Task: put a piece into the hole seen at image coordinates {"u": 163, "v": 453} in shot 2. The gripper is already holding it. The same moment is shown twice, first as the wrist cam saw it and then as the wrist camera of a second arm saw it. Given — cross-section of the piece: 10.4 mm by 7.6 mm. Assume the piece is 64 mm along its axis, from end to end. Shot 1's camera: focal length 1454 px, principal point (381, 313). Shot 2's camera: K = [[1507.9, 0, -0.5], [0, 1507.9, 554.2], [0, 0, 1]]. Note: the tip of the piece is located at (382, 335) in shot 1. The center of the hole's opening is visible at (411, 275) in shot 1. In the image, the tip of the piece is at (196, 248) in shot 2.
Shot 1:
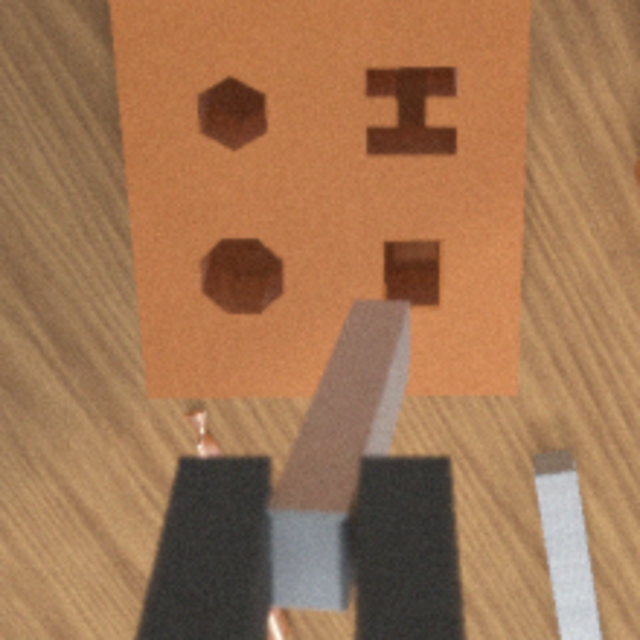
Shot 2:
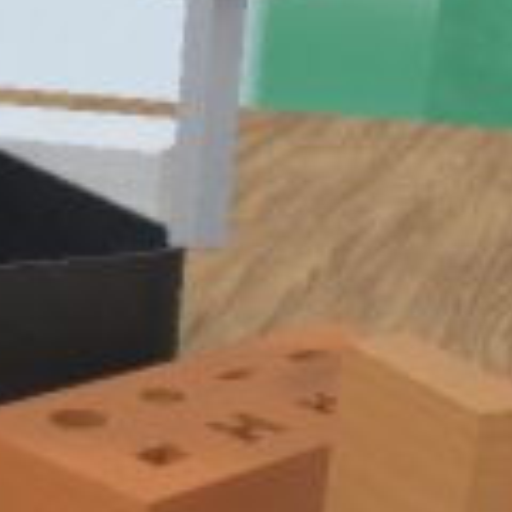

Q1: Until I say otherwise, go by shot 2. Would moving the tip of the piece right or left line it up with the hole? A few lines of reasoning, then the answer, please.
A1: Tip at (196, 248), hole at (163, 453)
Gap along the axis ≈ 43.7 mm
Pushed straight in, it lands at (182, 437)
Its miss has a component of 17.7 px right
Scale that way ≈ 4.44 px/mm
Offset = 17.7 / 4.44 = 4.0 mm
So: Left
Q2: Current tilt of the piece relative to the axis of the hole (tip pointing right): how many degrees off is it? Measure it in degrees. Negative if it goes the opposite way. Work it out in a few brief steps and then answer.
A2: Tip at (196, 248)
50 mm back along its center line: (216, 4)
If it were straight, that would be at (215, 4)
The difference has a component of 0.7 px right
At about 4.89 px/mm, that's 0.7 / 4.89 = 0.1 mm
Its rear end leans asin(0.1 / 50) = 0° that way
So: 0
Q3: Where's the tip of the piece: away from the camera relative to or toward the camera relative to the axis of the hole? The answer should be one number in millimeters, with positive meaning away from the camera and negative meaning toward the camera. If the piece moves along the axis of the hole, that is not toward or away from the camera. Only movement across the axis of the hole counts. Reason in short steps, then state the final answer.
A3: Shot 2: tip at (196, 248), hole at (163, 453)
Shot 1: tip at (382, 335), hole at (411, 275)
Let g be the gap along the axis, d the offset away from shot 2's camera, and s the offset to the right in shot 2
s ≈ 4.0 mm
In shot 2 it looks 44.9 mm out along the axis: 0.93 g + 0.36 d = 44.9
In shot 1 it looks 8.0 mm out along the axis: 0.42 g - 0.69 d - 0.59 s = 8.0
Solving: g = 43.8 mm, d = 11.6 mm
So: +11.6
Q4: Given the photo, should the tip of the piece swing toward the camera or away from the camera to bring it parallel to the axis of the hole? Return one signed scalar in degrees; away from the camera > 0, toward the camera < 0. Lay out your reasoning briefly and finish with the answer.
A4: If it were straight, the piece would be seen about 77° from end-on
It's seen about 86° from end-on
Its rear end leans 86 - 77 = 9° away from the camera, so its tip points toward the camera
So: +9
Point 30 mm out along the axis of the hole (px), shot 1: (415, 360)
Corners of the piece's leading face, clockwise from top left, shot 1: (358, 302), (406, 304), (405, 367), (358, 365)
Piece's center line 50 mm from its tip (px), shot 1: (327, 499)
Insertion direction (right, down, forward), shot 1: [0.00, -0.44, 0.90]
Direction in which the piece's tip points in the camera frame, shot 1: [0.11, -0.32, 0.94]
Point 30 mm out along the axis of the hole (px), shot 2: (172, 323)
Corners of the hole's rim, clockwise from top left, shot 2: (129, 453), (167, 442), (196, 453), (158, 465)
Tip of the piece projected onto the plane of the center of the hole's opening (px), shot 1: (382, 212)
